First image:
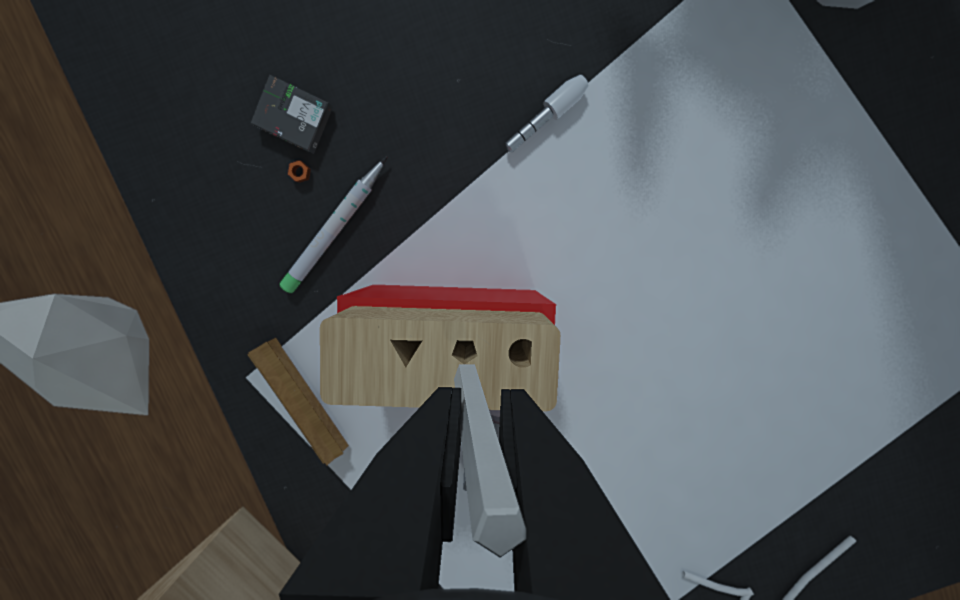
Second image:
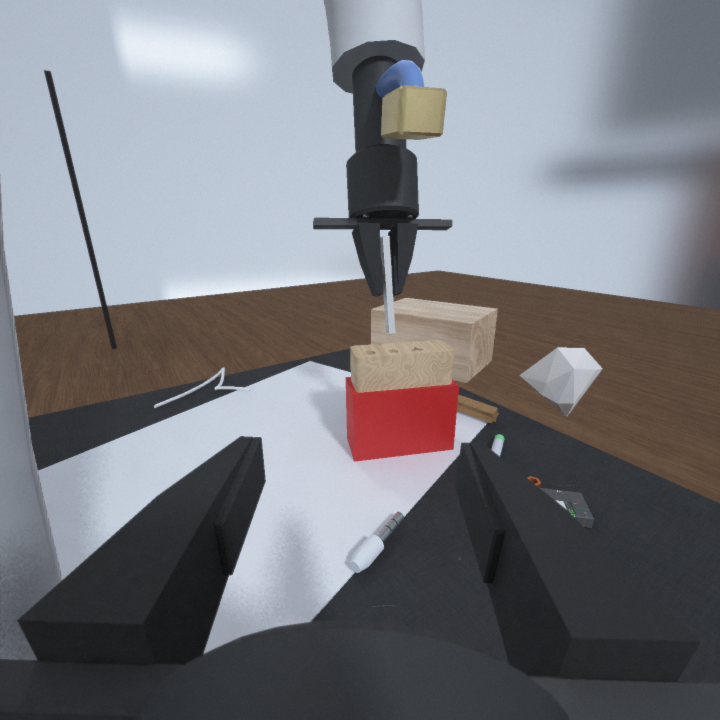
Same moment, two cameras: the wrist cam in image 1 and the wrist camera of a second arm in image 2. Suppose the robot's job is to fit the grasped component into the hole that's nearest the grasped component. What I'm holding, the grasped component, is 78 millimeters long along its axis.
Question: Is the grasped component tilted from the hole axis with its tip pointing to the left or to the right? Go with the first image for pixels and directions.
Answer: Left
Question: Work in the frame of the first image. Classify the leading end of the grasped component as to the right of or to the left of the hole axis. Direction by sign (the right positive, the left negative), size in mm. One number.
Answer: 1.0
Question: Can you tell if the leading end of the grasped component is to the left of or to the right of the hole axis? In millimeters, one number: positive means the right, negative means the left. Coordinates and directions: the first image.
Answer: 1.0
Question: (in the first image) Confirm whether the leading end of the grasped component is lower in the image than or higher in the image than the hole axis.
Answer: Lower
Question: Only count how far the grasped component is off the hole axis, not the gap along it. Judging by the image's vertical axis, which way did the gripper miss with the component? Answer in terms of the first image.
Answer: Down
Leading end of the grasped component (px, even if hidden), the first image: [466, 374]
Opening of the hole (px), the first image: [464, 351]
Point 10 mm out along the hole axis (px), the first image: [463, 358]
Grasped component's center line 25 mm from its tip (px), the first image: [472, 402]
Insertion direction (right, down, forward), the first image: [-0.01, -0.12, 0.99]
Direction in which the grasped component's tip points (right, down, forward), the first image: [-0.10, -0.12, 0.99]
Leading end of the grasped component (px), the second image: [391, 333]
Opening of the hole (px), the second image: [393, 350]
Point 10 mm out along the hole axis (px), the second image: [393, 339]
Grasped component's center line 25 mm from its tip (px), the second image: [389, 303]
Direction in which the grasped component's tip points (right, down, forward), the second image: [0.09, 0.93, 0.36]
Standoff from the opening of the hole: 14.5 mm
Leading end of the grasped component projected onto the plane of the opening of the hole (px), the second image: [390, 349]
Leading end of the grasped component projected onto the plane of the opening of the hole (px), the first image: [467, 362]
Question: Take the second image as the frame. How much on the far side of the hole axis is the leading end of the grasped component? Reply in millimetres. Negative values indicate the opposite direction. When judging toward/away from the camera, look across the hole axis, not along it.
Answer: 3.5
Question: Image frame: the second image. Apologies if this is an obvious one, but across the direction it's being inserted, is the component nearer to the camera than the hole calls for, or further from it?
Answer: further
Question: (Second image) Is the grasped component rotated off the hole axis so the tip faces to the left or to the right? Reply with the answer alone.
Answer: Right
